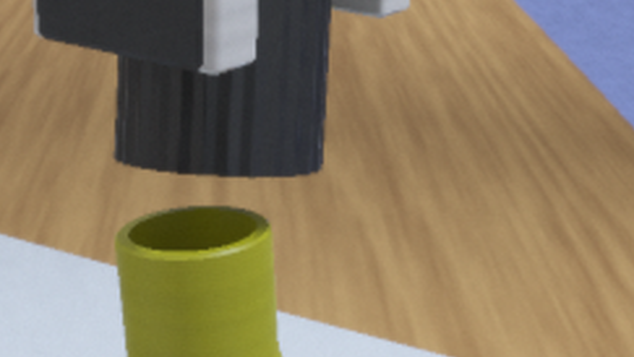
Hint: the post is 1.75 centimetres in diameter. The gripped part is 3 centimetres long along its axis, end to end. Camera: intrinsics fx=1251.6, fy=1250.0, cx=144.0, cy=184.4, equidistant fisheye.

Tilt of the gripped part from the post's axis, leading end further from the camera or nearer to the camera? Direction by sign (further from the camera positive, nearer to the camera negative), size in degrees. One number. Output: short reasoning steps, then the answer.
If it were straight, the gripped part would be seen about 74° from end-on
It's seen about 83° from end-on
Its tail end leans 83 - 74 = 9° further from the camera, so its leading end points nearer to the camera
=> -9
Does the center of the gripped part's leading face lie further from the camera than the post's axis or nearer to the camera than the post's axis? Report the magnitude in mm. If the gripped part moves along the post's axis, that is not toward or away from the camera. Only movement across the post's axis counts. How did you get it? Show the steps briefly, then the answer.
Leading end at (218, 163), post at (192, 229)
Gap along the axis ≈ 5.9 mm
Pushed straight on, it lands at (222, 212)
Its miss has a component of 14.1 px further from the camera
Scale that way ≈ 2.82 px/mm
Offset = 14.1 / 2.82 = 5.0 mm
=> 5.0 mm further
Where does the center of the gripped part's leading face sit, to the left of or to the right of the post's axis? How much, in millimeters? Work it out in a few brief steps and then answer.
Leading end at (218, 163), post at (192, 229)
Gap along the axis ≈ 5.9 mm
Pushed straight on, it lands at (222, 212)
Its miss has a component of 30.6 px to the right
Scale that way ≈ 8.86 px/mm
Offset = 30.6 / 8.86 = 3.5 mm
=> 3.5 mm right
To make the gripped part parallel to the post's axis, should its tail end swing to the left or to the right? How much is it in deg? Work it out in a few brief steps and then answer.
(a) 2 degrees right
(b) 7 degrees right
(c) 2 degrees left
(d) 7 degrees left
Leading end at (218, 163)
10 mm back along its center line: (222, 75)
If it were straight, that would be at (211, 77)
The difference has a component of 11.5 px to the right
At about 8.93 px/mm, that's 11.5 / 8.93 = 1.3 mm
Its tail end leans asin(1.3 / 10) = 7° that way, so its leading end points to the left
=> d
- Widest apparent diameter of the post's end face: 157 px
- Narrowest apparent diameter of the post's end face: 51 px
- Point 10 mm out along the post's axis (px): (185, 142)
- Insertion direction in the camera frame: [0.09, 0.95, 0.29]
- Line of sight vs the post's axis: 71 degrees
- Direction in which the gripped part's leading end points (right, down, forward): [-0.04, 0.99, 0.14]
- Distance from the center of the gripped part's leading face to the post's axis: 6.1 mm
